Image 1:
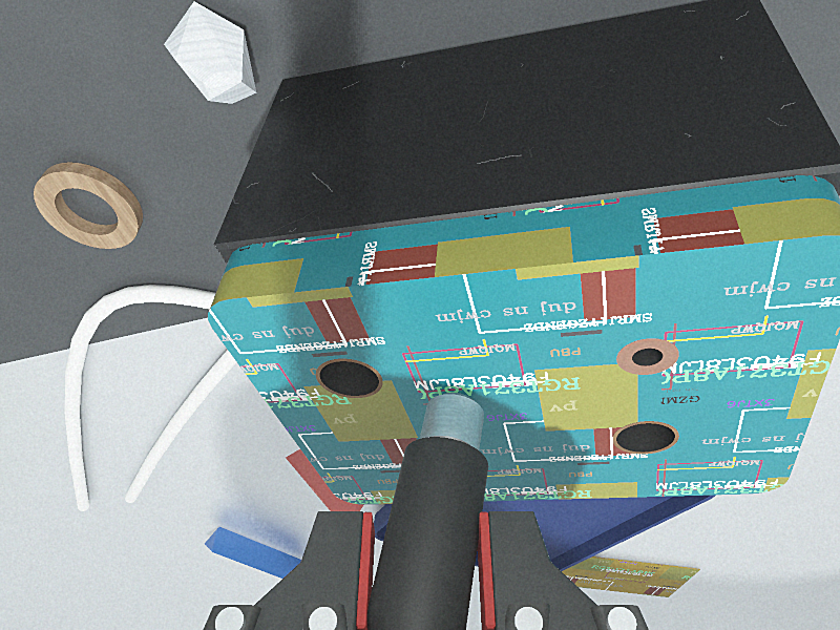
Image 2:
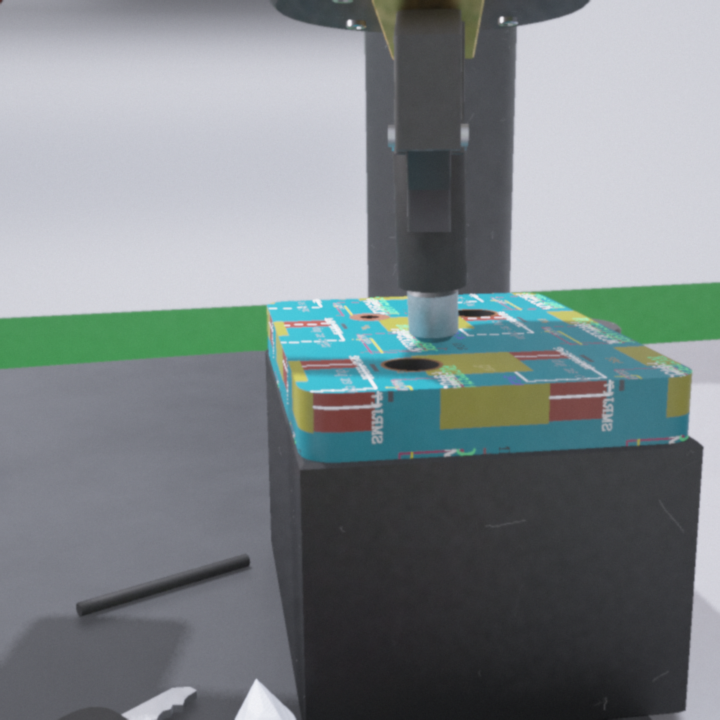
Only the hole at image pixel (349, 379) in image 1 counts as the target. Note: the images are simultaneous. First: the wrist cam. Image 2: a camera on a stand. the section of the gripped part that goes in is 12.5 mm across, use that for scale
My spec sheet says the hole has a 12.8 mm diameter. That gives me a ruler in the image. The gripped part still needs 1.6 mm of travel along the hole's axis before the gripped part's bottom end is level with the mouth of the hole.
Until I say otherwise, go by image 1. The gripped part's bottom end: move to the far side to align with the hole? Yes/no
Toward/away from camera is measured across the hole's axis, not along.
no
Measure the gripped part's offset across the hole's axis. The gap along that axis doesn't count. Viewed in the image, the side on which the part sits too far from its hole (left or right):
Right
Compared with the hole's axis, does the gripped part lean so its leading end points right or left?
right
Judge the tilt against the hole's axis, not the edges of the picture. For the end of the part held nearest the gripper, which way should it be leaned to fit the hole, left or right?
right
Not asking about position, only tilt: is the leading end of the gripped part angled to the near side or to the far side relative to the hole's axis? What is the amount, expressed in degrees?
far side, 1 degree
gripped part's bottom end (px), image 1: (456,404)
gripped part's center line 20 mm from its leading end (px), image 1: (441,487)
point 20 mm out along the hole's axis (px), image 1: (333,462)
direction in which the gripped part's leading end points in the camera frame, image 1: [0.18, -0.73, 0.66]
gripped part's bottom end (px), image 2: (433,337)
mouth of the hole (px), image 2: (411,364)
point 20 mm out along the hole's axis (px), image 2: (412,278)
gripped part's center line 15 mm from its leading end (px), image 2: (432,279)
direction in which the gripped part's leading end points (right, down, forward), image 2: [0.05, 0.95, 0.32]
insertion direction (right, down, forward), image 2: [0.01, 0.97, 0.22]
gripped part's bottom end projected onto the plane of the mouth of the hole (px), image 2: (433,343)
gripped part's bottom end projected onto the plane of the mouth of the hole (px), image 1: (457,398)
